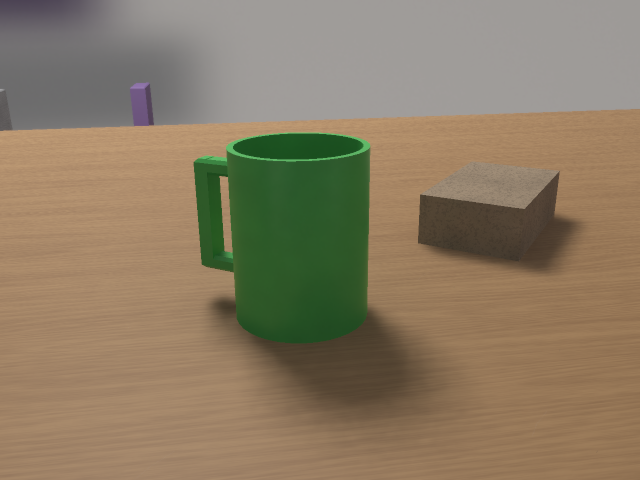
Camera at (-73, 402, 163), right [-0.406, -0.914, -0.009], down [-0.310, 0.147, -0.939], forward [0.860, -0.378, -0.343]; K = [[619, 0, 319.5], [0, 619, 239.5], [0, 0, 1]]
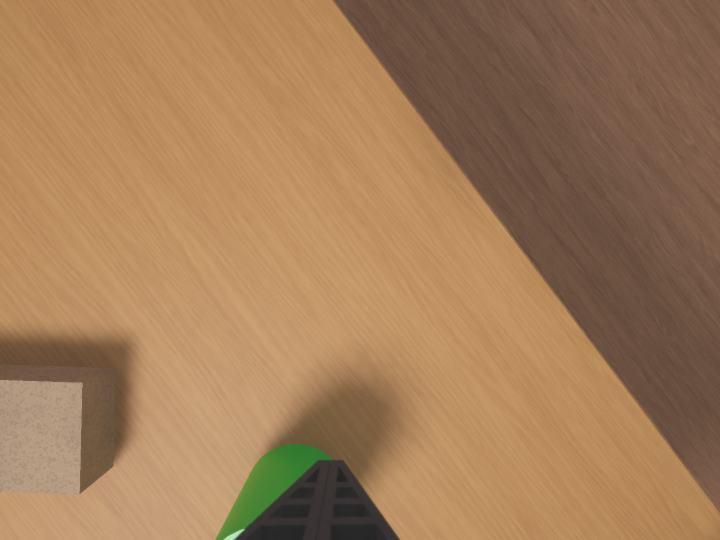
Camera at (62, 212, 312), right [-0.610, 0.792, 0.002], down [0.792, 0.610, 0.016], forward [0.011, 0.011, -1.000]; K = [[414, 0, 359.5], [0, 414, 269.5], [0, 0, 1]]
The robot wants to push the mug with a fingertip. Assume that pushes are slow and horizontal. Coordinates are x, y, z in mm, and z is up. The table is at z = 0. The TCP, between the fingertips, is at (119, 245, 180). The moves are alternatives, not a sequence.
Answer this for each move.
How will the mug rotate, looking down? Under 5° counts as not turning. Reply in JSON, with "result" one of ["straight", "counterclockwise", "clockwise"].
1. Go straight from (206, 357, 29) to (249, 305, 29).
{"result": "clockwise"}
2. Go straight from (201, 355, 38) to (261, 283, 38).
{"result": "clockwise"}
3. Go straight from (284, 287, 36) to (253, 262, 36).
{"result": "clockwise"}
